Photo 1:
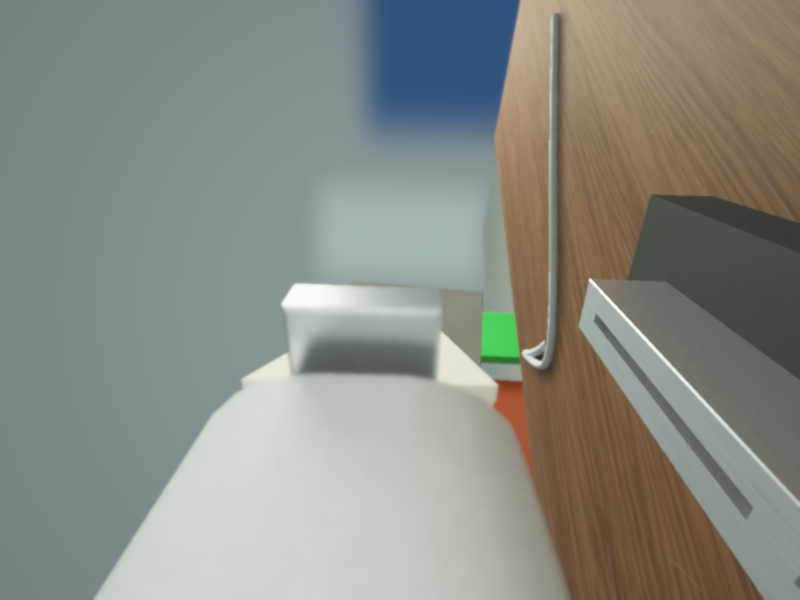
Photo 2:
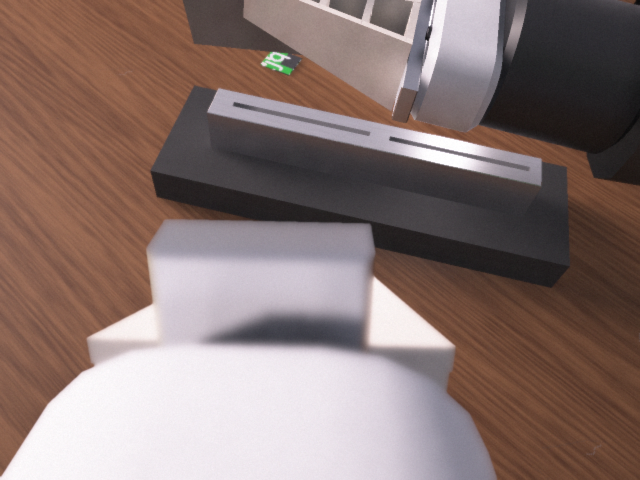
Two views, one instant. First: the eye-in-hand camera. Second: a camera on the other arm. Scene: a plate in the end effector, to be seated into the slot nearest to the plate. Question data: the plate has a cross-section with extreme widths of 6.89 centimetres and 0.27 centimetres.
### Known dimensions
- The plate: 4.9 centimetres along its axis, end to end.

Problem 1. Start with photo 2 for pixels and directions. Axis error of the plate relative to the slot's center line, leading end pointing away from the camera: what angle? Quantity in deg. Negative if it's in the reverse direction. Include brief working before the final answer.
If it were straight, the plate would be seen about 52° from end-on
It's seen about 54° from end-on
Its tail end leans 54 - 52 = 2° farther from the camera, so its leading end points closer to the camera
So: -2
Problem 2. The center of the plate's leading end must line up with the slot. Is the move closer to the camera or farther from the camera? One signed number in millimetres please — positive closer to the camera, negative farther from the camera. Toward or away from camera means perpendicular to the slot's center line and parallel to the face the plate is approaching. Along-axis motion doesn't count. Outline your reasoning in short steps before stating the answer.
Photo 2: leading end at (269, 49), slot at (301, 118)
Photo 1: leading end at (481, 345), slot at (647, 384)
Let g be the gap along the axis, d the offset away from photo 2's camera, and s the offset to the right in photo 2
s ≈ -16.0 mm
In photo 2 it looks 28.2 mm out along the axis: 0.71 g + 0.7 d + 0.03 s = 28.2
In photo 1 it looks 39.8 mm out along the axis: 0.88 g - 0.18 d - 0.44 s = 39.8
Solving: g = 37.8 mm, d = 2.7 mm
So: 2.7
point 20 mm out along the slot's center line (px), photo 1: (562, 379)
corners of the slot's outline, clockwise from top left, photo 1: (595, 312), (753, 507), (746, 520), (593, 321)
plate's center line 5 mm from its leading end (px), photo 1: (463, 343)
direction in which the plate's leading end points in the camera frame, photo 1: [0.98, 0.09, -0.16]
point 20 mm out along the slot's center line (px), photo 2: (303, 87)
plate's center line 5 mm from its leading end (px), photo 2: (267, 40)
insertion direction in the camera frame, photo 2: [-0.08, 0.55, 0.83]
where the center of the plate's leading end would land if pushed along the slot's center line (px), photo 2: (268, 113)
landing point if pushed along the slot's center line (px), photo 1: (618, 351)
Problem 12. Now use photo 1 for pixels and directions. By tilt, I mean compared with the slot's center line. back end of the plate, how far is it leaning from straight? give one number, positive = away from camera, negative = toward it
+6°
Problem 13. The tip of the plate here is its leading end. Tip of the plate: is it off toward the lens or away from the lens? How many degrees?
Toward the lens, 6°
